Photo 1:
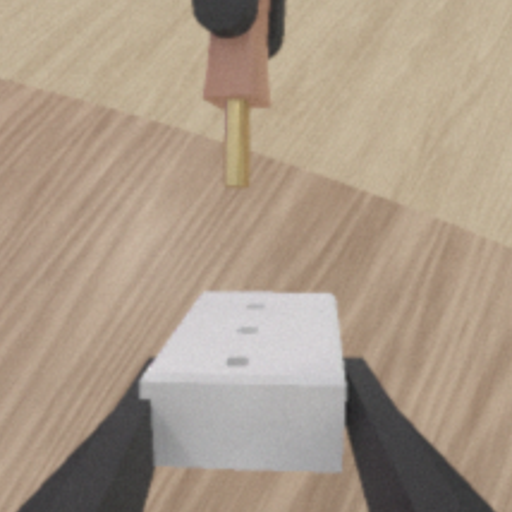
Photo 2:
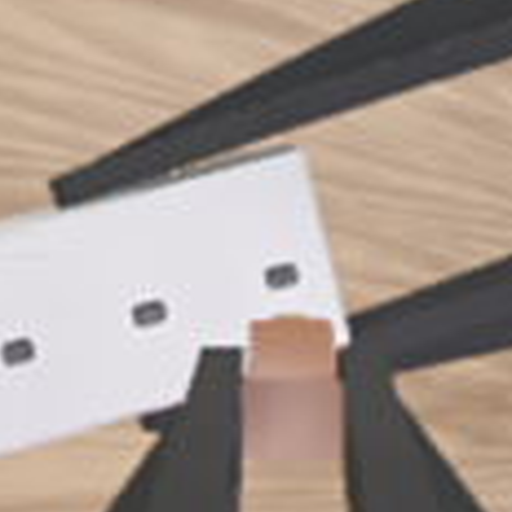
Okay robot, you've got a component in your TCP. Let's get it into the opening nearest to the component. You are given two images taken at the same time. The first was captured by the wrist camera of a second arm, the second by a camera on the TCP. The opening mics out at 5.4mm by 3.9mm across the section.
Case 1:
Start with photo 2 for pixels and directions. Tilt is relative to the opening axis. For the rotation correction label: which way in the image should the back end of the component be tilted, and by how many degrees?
Right, 9°
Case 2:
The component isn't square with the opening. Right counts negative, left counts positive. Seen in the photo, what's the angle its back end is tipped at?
9°
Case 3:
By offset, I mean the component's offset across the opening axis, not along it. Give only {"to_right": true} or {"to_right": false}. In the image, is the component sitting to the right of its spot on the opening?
{"to_right": false}
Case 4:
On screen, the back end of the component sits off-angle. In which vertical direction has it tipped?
Down
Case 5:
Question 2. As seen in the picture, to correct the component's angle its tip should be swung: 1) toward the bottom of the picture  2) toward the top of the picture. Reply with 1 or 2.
1
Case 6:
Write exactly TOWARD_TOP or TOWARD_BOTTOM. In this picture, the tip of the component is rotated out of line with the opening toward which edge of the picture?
TOWARD_TOP
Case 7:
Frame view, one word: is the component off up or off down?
down
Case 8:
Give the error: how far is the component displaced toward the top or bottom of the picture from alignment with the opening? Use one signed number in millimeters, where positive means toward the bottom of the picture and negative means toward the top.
+1 mm
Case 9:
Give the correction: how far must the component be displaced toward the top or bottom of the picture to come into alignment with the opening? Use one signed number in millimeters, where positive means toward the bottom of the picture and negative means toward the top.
-1 mm
